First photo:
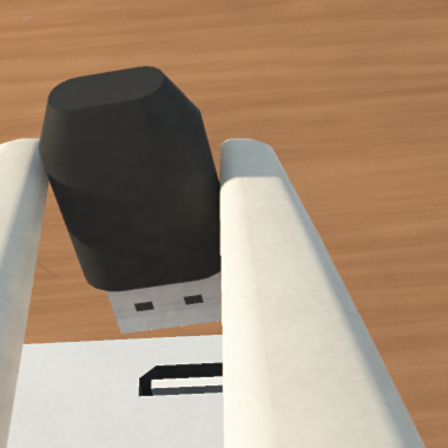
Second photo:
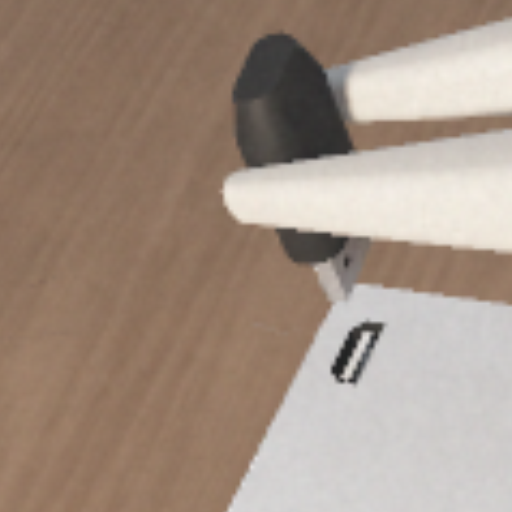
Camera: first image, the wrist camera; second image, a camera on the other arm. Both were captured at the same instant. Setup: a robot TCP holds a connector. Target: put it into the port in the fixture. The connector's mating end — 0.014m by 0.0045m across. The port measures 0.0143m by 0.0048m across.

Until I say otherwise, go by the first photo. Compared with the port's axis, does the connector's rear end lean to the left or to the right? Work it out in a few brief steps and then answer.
Tip at [177, 315]
30 mm back along its center line: [116, 123]
If it were straight, that would be at [148, 149]
The difference has a component of 27.4 px to the left
At about 9.13 px/mm, that's 27.4 / 9.13 = 3.0 mm
Its rear end leans asin(3.0 / 30) = 6° that way, so its tip points to the right
Final answer: Left
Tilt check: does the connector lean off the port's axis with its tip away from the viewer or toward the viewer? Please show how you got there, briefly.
If it were straight, the connector would be seen about 37° from end-on
It's seen about 48° from end-on
Its rear end leans 48 - 37 = 11° away from the viewer, so its tip points toward the viewer
Final answer: Toward
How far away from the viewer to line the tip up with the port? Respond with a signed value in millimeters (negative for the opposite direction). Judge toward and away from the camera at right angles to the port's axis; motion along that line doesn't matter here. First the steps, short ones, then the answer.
The first photo: tip at [177, 315], port at [192, 378]
The second photo: tip at [348, 268], port at [356, 351]
Let g be the gap along the axis, d the offset away from the first photo's camera, and s the offset to the right in the first photo
s ≈ -0.4 mm
In the first photo it looks 8.1 mm out along the axis: 0.56 g + 0.83 d = 8.1
In the second photo it looks 11.7 mm out along the axis: 0.78 g + 0.16 d + 0.61 s = 11.7
Solving: g = 15.4 mm, d = -0.7 mm
Final answer: 0.7
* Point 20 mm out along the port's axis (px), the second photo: [339, 240]
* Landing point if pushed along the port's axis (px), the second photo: [361, 353]
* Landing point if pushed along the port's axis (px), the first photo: [189, 384]
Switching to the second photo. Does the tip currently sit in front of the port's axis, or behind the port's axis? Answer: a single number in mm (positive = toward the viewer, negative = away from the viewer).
0.6
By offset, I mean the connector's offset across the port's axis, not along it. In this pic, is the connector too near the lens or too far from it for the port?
Too near
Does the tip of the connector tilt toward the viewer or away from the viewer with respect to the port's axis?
Away
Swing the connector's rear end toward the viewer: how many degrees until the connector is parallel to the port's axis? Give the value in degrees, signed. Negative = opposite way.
-3
